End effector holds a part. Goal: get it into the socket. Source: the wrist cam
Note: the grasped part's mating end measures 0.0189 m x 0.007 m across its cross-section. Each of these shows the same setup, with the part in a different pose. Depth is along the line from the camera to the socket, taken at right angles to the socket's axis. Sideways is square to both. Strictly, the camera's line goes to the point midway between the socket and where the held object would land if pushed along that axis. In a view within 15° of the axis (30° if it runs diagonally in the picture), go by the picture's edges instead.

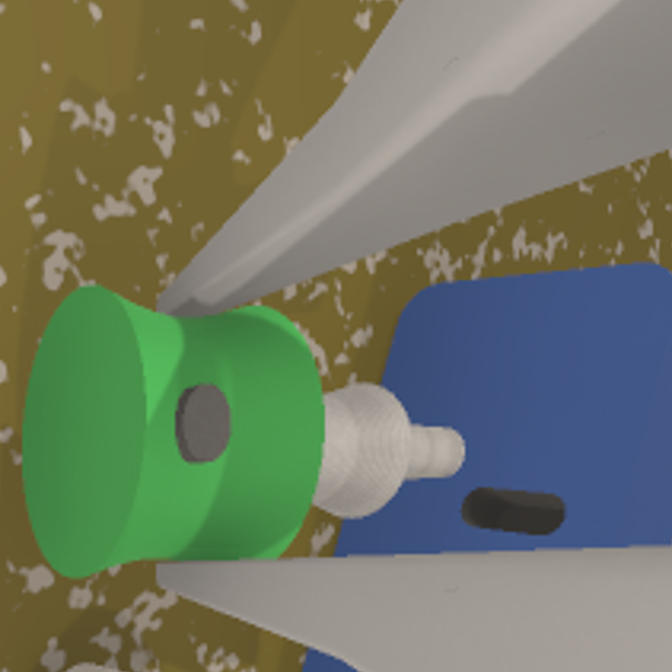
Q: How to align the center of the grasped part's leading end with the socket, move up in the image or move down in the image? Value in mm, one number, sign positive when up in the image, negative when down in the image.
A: -1.4
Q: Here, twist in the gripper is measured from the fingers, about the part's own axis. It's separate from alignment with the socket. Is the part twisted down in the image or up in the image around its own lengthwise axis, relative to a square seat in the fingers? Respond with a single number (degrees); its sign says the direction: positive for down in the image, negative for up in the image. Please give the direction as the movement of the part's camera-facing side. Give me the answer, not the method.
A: 2.6
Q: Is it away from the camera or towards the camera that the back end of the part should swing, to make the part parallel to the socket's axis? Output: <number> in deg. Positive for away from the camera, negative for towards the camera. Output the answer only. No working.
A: -6.9
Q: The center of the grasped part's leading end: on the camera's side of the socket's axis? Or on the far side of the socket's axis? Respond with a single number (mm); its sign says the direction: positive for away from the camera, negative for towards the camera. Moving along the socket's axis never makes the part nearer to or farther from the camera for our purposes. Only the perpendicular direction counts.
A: -2.9
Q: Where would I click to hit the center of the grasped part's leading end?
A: (419, 455)

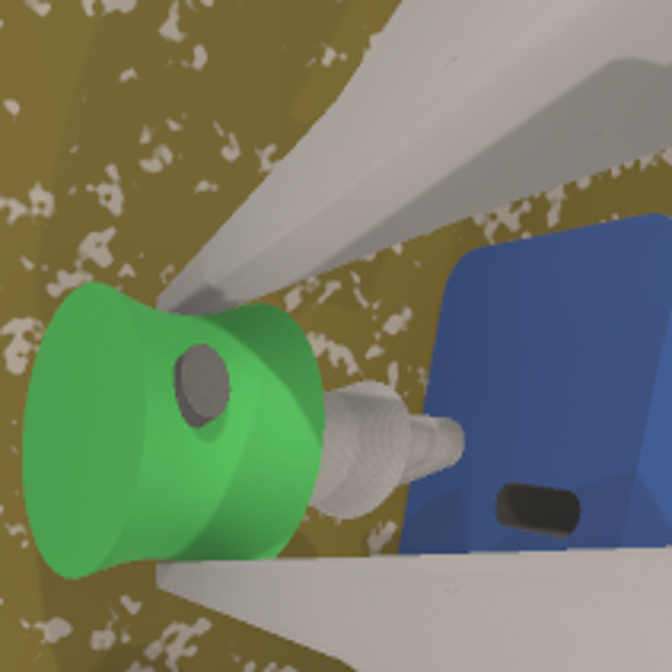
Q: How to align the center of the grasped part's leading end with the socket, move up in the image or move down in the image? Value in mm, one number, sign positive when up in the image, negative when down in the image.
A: -5.9
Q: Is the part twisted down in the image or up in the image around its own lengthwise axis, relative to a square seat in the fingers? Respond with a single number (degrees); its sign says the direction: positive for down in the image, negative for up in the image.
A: -10.6
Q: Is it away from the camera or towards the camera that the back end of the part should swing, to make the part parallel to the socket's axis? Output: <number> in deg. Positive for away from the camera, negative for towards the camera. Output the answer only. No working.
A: 8.2
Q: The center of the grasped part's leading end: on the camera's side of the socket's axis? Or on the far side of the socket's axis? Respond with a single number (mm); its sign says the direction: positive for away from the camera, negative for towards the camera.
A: -0.5
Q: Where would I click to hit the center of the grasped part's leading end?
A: (419, 455)
